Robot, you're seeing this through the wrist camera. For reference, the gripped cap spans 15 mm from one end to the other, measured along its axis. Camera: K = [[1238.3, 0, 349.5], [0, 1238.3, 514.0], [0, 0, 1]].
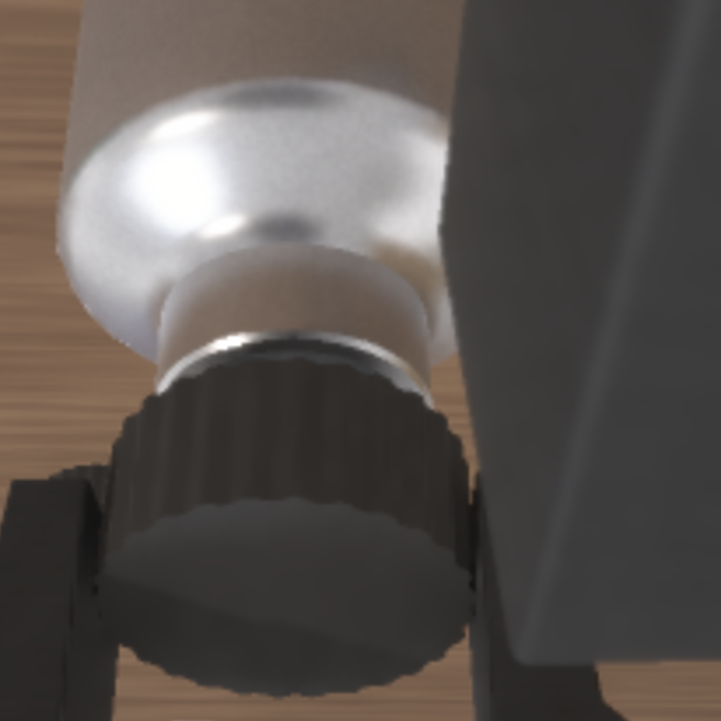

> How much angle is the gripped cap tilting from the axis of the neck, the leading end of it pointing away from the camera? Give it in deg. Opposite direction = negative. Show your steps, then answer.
Leading end at (290, 478)
10 mm back along its center line: (287, 563)
If it were straight, that would be at (289, 569)
The difference has a component of 5.9 px towards the camera
At about 4.55 px/mm, that's 5.9 / 4.55 = 1.3 mm
Its tail end leans asin(1.3 / 10) = 7° that way, so its leading end points away from the camera
Answer: +7

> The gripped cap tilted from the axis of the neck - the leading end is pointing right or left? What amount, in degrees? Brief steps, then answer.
Leading end at (290, 478)
10 mm back along its center line: (287, 563)
If it were straight, that would be at (289, 569)
The difference has a component of 2.1 px left
At about 10.58 px/mm, that's 2.1 / 10.58 = 0.2 mm
Its tail end leans asin(0.2 / 10) = 1° that way, so its leading end points right
Answer: right, 1°

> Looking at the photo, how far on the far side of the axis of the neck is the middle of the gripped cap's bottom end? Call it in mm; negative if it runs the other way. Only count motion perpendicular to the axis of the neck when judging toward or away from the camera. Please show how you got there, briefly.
Leading end at (290, 478), neck at (294, 417)
Gap along the axis ≈ 9.1 mm
Pushed straight on, it lands at (291, 400)
Its miss has a component of 16.2 px towards the camera
Scale that way ≈ 5.25 px/mm
Offset = 16.2 / 5.25 = 3.1 mm
Answer: -3.1

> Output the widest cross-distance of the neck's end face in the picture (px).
265 px

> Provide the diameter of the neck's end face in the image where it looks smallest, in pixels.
143 px

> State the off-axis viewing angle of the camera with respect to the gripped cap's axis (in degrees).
53°

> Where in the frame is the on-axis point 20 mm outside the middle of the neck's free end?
(292, 591)

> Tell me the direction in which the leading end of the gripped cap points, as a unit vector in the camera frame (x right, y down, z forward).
[0.00, -0.81, 0.58]

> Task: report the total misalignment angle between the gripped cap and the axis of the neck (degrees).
8°
